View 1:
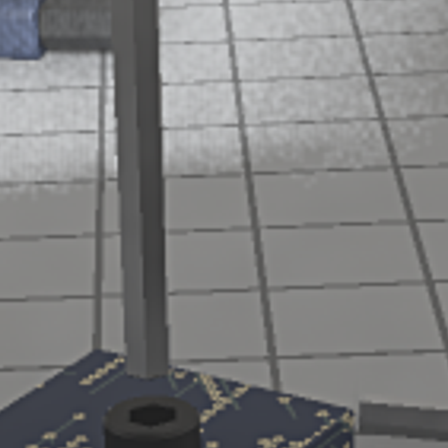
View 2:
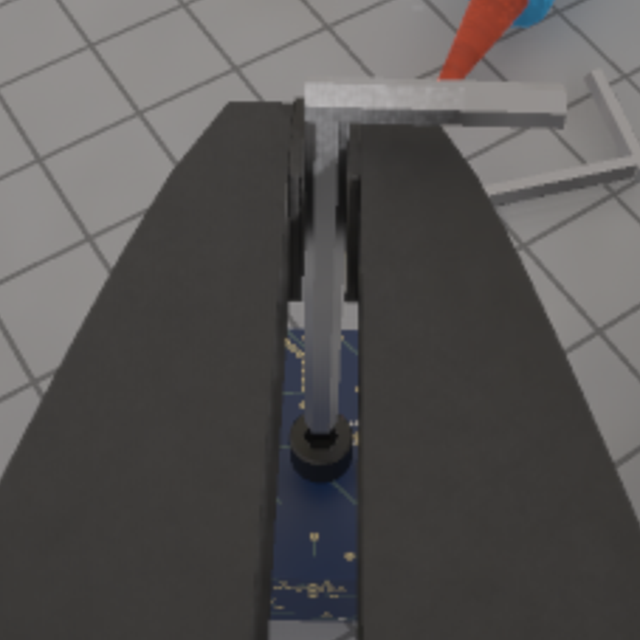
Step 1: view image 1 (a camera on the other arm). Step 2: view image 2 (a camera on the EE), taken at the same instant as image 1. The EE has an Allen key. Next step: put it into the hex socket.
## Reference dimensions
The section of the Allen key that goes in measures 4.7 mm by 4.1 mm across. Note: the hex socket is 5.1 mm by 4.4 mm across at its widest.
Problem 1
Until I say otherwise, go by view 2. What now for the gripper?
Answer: It's lined up and straight, so push it straight in.
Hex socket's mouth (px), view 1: (151, 414)
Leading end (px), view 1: (148, 371)
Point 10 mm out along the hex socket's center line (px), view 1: (147, 318)
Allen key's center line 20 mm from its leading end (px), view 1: (141, 171)
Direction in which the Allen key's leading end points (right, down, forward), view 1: [0.03, 0.86, 0.51]
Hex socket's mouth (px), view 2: (321, 435)
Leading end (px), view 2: (320, 421)
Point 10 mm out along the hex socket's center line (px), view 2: (321, 402)
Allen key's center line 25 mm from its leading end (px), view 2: (322, 329)
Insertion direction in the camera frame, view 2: [-0.02, 0.62, 0.78]
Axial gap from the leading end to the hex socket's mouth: 4.6 mm
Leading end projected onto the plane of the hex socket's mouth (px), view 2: (320, 435)
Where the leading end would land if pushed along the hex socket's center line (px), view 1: (150, 414)
